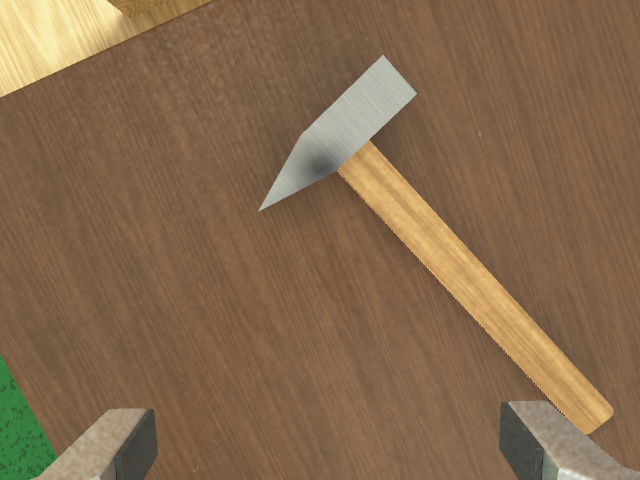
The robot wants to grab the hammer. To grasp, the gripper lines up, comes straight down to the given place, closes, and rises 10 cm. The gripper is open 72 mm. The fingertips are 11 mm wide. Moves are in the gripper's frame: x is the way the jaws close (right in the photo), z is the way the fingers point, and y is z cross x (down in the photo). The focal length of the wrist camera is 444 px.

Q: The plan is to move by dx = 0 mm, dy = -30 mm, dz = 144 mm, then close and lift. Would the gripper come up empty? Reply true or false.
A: true

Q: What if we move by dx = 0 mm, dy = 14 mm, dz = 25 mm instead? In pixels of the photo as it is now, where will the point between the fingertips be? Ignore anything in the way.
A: (327, 421)

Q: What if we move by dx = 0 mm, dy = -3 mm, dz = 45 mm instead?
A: (325, 336)

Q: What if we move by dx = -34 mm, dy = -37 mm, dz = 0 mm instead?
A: (150, 259)

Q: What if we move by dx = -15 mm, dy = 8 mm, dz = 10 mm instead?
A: (265, 433)

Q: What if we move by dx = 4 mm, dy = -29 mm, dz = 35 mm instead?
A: (337, 259)
